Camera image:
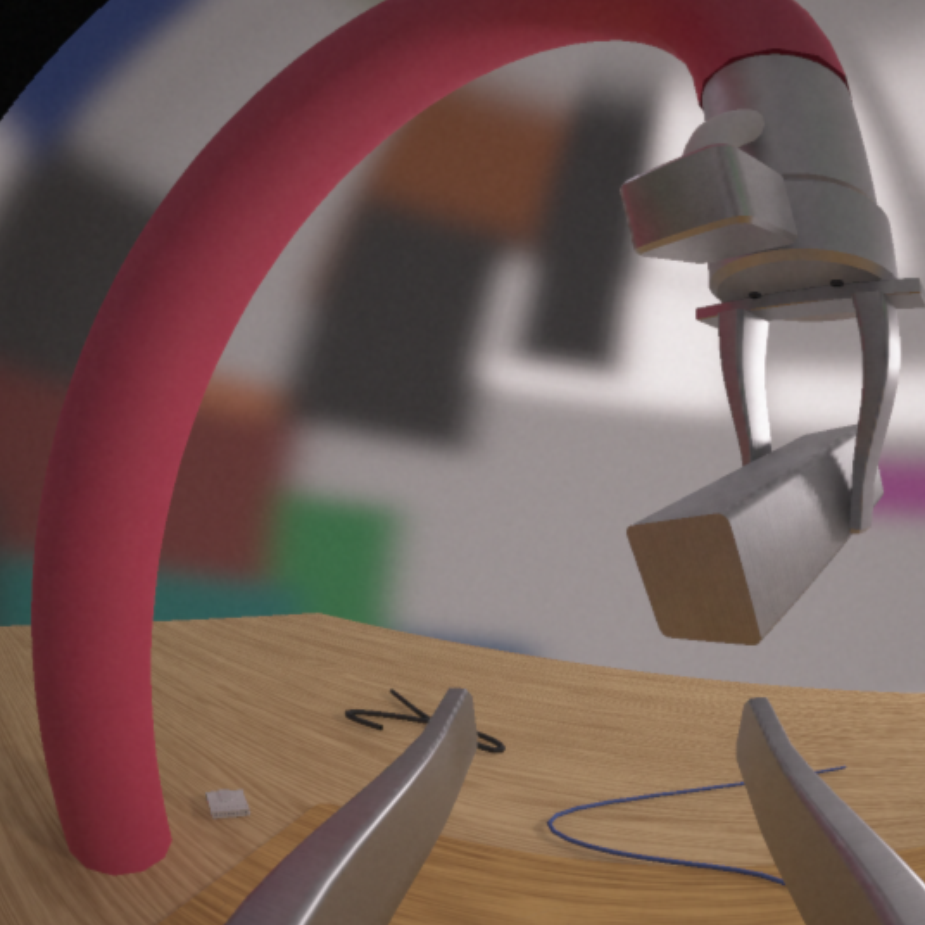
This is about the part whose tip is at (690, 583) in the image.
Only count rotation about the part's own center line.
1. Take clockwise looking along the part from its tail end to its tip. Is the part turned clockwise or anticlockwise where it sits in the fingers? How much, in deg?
clockwise, 12.0°

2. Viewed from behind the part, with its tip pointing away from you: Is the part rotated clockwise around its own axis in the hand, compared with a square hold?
yes

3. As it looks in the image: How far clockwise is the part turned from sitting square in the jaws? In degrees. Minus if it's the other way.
-12.0

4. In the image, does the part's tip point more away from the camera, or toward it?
toward

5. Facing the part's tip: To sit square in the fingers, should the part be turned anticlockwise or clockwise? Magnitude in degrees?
clockwise, 12.0°
